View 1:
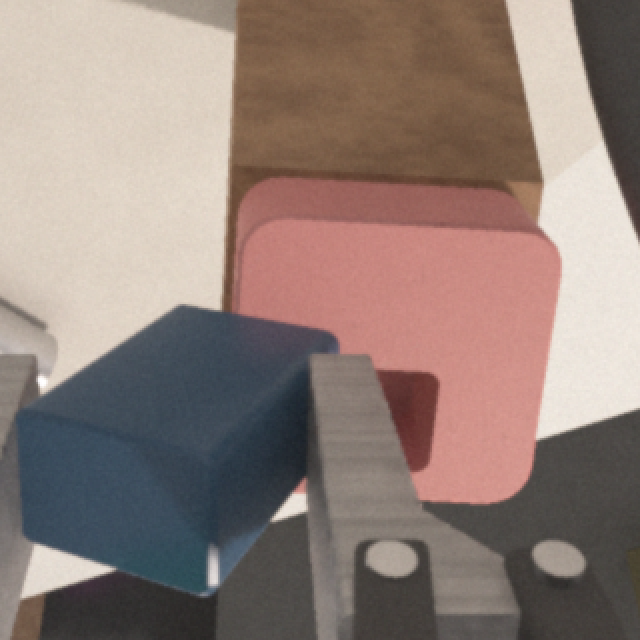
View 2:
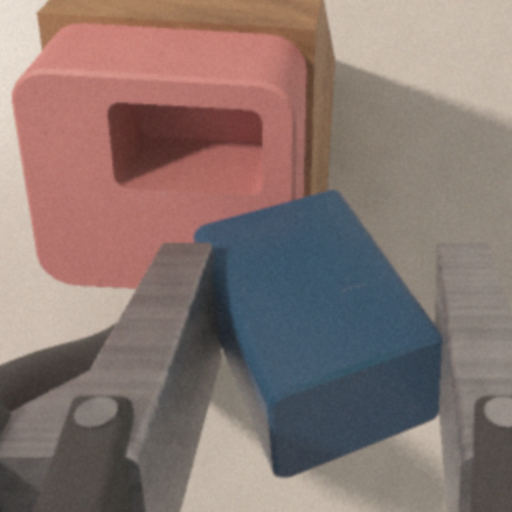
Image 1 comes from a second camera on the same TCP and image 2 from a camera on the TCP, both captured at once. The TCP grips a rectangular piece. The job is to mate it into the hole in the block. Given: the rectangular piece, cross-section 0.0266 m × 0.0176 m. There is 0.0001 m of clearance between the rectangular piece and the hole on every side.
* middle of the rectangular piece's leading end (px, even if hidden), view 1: (253, 371)
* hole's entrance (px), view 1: (350, 419)
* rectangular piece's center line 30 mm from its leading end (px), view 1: (148, 467)
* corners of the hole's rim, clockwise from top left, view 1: (269, 363), (441, 372), (428, 473), (261, 464)
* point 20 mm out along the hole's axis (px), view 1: (365, 491)
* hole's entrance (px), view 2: (186, 150)
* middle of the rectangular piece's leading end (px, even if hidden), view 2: (271, 244)
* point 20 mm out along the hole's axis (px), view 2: (160, 217)
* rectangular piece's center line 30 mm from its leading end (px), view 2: (338, 366)
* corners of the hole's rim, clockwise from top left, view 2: (105, 101), (262, 110), (262, 195), (114, 187)
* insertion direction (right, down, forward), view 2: [0.01, -0.47, 0.88]
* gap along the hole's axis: 10 mm
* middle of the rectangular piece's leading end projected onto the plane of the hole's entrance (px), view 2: (277, 211)
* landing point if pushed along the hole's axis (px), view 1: (252, 342)
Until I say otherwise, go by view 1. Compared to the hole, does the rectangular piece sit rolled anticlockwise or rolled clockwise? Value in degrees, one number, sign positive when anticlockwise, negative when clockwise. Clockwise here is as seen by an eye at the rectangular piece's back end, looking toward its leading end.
4
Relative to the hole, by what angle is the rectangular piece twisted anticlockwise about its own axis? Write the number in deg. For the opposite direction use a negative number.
4
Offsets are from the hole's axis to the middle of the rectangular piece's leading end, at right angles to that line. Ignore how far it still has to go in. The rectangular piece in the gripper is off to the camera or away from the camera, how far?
To the camera, 15 mm.
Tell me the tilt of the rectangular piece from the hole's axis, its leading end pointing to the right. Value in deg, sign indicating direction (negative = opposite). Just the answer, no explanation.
25
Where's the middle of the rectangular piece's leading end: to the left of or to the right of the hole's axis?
left
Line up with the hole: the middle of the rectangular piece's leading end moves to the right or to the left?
right
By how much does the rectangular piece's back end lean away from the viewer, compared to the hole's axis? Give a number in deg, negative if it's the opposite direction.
-6
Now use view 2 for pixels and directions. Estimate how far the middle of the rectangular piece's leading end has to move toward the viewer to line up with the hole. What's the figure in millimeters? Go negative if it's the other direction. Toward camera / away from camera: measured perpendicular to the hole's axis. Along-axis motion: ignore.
8
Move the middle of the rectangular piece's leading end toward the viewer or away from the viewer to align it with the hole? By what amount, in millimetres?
toward, 8 mm
